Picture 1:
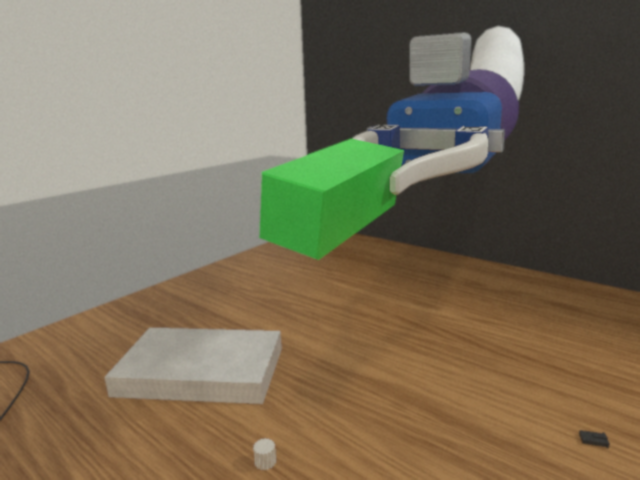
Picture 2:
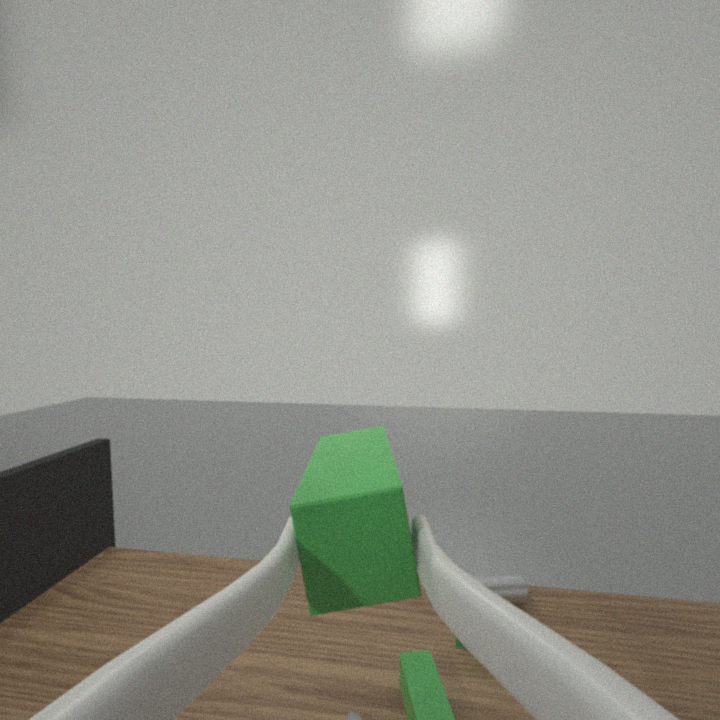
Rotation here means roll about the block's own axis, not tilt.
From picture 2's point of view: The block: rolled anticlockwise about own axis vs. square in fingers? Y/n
Yes
